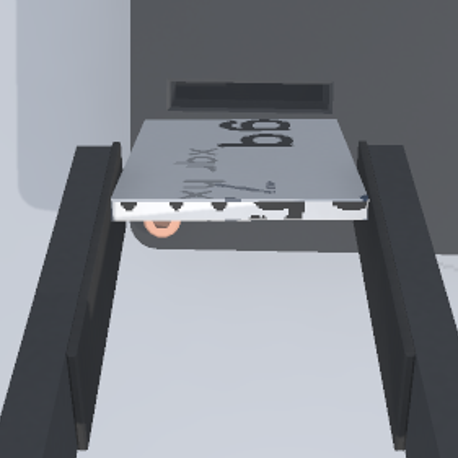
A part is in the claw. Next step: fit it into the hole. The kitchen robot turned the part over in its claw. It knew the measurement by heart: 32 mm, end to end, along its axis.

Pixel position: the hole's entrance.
(249, 96)
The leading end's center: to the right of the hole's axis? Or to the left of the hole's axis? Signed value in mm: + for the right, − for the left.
-1.4
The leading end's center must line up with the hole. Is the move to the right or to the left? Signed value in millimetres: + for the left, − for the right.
-1.4
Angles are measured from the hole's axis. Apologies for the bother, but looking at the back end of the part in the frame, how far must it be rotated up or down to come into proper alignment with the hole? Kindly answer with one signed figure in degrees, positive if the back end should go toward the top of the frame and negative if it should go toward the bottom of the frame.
+5.9°
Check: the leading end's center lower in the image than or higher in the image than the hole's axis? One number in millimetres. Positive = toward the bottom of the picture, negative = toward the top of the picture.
-0.1
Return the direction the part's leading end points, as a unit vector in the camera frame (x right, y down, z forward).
[0.02, -0.22, 0.98]
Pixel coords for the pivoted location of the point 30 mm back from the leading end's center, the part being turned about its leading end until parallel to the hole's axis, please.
(240, 171)
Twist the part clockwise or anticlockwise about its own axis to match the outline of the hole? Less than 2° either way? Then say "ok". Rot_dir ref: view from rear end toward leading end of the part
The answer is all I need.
ok
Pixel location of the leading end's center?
(240, 127)
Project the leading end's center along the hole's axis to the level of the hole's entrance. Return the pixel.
(240, 95)
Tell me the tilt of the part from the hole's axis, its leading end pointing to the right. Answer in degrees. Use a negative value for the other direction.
0.1
